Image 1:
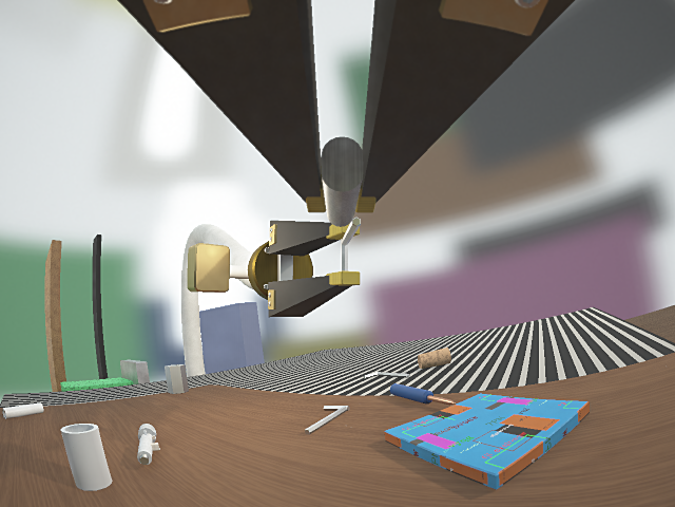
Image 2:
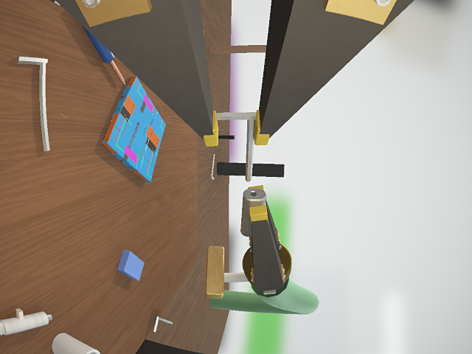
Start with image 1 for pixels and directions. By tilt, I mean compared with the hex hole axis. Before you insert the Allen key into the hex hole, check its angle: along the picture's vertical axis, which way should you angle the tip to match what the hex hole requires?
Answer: Down

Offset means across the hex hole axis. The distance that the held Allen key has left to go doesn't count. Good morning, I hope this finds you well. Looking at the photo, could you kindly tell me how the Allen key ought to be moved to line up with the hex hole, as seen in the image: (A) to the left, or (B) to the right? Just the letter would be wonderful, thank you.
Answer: A

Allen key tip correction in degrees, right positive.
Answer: -5

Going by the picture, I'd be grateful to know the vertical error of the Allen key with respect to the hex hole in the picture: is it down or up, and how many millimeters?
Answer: Down, 3.8 mm

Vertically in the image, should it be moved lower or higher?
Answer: Higher

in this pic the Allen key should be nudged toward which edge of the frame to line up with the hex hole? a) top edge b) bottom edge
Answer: a
